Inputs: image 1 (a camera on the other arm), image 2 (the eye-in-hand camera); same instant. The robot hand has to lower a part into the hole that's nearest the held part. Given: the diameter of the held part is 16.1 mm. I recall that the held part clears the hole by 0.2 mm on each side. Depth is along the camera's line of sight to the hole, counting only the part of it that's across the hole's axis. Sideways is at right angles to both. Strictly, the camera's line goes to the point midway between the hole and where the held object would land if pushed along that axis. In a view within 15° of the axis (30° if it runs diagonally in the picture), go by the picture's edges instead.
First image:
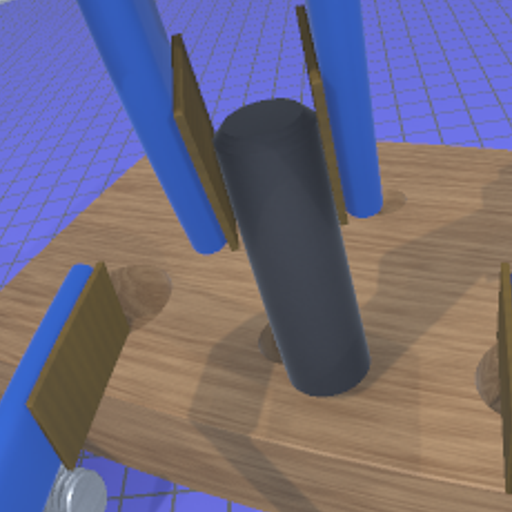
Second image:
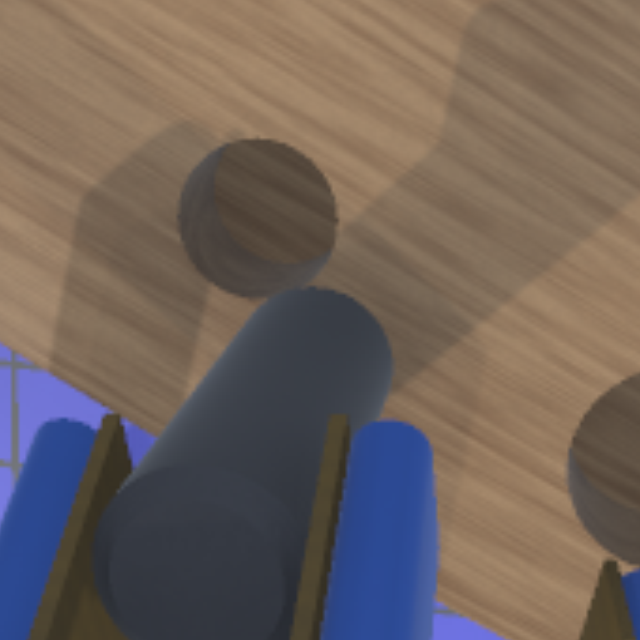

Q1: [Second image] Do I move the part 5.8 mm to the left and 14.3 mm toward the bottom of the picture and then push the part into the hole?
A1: No. That move goes the wrong way. Move the part 5.8 mm to the left and 14.3 mm toward the top of the picture. Then push it straight in.
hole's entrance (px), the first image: (296, 335)
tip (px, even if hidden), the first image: (330, 371)
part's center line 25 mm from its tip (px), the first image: (301, 270)
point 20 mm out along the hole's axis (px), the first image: (273, 259)
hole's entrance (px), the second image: (257, 219)
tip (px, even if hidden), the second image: (316, 359)
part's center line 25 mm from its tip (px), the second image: (271, 441)
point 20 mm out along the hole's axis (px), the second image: (212, 263)
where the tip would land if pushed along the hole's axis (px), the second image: (318, 355)
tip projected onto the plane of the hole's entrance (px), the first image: (332, 377)
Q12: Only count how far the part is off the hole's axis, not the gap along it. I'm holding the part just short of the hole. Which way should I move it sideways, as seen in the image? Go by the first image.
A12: Left.
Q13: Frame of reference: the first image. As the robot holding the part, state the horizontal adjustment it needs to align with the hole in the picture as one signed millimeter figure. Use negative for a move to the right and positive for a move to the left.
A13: +4.4 mm
